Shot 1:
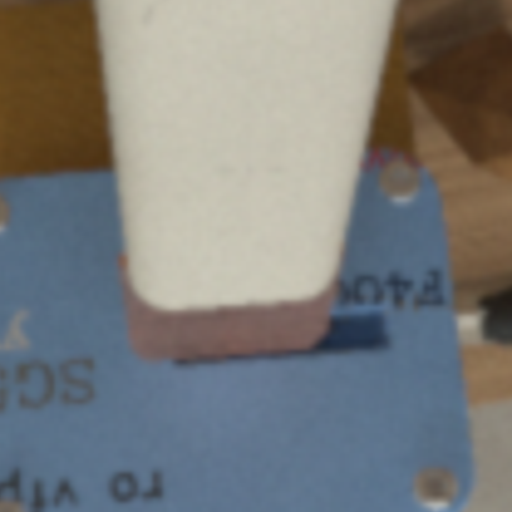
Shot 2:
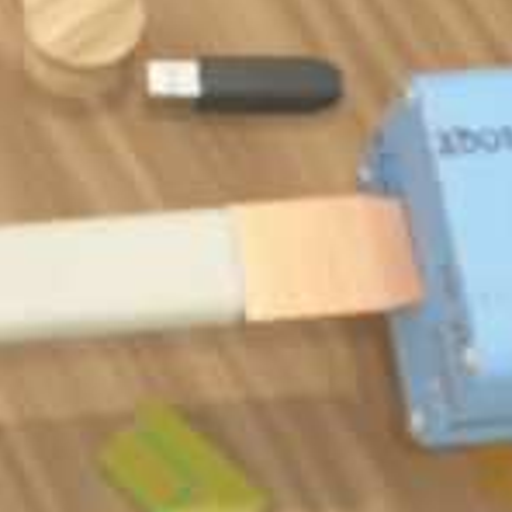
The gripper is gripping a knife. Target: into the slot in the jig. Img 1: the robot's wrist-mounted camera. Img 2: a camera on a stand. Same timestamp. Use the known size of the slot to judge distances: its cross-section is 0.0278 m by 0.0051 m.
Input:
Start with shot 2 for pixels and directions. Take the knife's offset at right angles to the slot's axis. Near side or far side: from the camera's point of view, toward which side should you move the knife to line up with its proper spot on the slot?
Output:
Far side
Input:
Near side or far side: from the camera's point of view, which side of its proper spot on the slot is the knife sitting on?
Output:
Near side
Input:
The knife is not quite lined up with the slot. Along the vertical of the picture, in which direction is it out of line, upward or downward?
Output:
Downward
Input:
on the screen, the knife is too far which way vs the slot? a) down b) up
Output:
a
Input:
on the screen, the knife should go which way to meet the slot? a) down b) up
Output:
b
